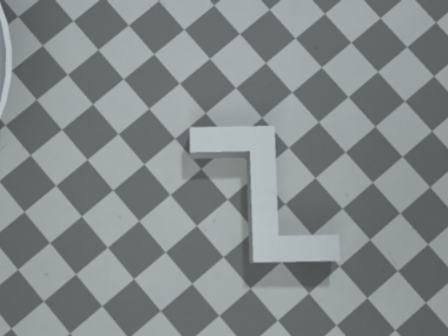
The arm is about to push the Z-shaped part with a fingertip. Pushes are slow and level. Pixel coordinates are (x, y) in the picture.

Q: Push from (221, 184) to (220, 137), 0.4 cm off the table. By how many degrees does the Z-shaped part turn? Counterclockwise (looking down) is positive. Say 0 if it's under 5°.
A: -12
